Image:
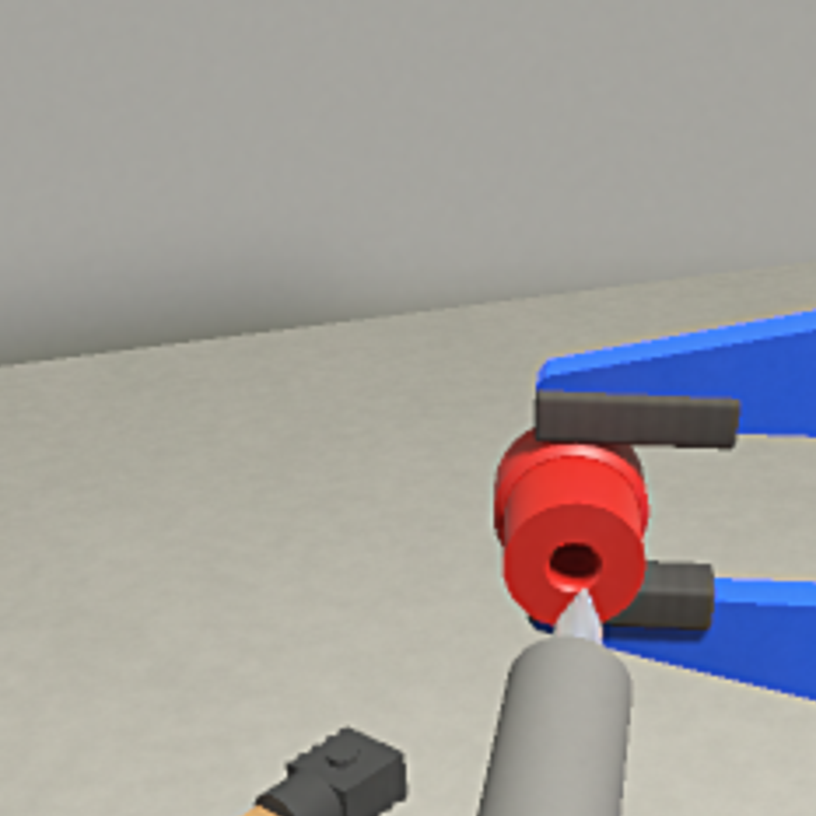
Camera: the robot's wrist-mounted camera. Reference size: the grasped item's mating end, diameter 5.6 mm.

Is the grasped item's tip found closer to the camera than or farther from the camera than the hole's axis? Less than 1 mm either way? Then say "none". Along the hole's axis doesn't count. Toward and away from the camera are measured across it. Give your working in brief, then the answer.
Leading end at (584, 591), hole at (573, 567)
Gap along the axis ≈ 10.0 mm
Pushed straight in, it lands at (581, 551)
Its miss has a component of 15.1 px closer to the camera
Scale that way ≈ 6.74 px/mm
Offset = 15.1 / 6.74 = 2.2 mm
=> Closer

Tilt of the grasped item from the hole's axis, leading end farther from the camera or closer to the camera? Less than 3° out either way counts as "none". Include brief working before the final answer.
If it were straight, the grasped item would be seen about 31° from end-on
It's seen about 33° from end-on
Its back end leans 33 - 31 = 2° farther from the camera, so its leading end points closer to the camera
=> none

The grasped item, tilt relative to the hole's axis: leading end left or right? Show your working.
Leading end at (584, 591)
30 mm back along its center line: (559, 747)
If it were straight, that would be at (595, 739)
The difference has a component of 35.8 px left
At about 9.6 px/mm, that's 35.8 / 9.6 = 3.7 mm
Its back end leans asin(3.7 / 30) = 7° that way, so its leading end points right
=> Right
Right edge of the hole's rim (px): (598, 565)
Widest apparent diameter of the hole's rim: 50 px
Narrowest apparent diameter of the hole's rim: 43 px
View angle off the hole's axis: 30°
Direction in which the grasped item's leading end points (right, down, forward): [0.17, -0.61, 0.78]
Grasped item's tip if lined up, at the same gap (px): (576, 607)
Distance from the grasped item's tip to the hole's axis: 2.5 mm
